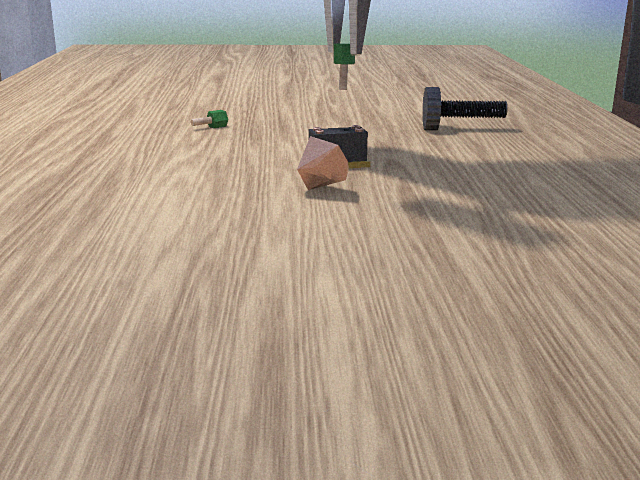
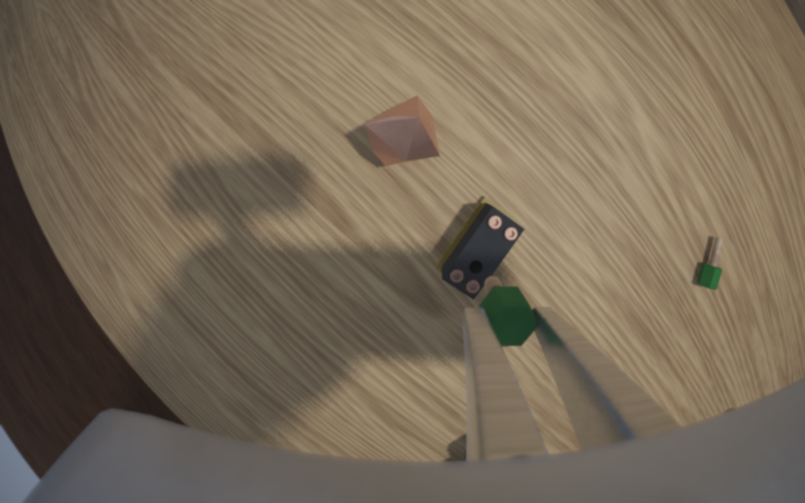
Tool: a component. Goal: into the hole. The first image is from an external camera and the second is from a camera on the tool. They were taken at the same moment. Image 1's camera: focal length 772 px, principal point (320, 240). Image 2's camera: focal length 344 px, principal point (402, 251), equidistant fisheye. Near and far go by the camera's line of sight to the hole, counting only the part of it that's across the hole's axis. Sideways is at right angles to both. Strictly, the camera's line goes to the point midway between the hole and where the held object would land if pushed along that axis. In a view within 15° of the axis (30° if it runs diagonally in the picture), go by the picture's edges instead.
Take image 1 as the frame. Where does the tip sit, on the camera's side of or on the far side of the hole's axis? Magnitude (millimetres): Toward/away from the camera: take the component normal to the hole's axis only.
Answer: Far side, 0.5 mm
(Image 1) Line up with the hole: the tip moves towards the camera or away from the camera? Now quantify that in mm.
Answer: Towards, 0.5 mm
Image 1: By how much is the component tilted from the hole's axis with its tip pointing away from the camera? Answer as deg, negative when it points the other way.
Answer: -6
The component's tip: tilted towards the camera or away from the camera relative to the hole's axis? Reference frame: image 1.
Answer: Towards
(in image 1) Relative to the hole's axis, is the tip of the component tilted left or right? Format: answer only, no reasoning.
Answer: Left
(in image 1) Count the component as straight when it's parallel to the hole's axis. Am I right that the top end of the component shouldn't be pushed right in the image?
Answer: Yes
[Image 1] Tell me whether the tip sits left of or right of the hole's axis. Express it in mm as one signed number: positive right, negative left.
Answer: -3.4
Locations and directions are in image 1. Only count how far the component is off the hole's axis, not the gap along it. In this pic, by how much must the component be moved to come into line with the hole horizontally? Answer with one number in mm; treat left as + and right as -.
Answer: -3.4 mm
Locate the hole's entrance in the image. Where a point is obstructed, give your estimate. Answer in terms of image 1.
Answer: (346, 130)
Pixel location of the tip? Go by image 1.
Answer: (342, 89)
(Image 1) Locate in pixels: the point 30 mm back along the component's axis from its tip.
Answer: (344, 48)
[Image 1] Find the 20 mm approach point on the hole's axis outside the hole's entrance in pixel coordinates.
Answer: (347, 103)
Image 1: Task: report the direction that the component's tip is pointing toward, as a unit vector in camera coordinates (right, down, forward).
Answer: [-0.04, 0.96, 0.27]
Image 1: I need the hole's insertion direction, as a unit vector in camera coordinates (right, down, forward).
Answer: [-0.01, 0.93, 0.37]
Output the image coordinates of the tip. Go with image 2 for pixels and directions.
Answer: (492, 283)
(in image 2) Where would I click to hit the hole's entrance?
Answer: (475, 267)
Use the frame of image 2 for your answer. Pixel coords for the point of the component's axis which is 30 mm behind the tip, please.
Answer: (510, 322)
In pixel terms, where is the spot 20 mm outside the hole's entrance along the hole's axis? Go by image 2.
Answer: (481, 279)
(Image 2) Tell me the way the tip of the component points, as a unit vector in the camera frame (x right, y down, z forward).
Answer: [0.05, -0.31, 0.95]
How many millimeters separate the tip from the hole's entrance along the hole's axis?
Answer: 30.2 mm
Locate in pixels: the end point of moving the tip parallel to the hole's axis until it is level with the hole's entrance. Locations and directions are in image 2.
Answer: (482, 263)
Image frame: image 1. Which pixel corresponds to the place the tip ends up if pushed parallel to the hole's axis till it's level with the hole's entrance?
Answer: (342, 129)
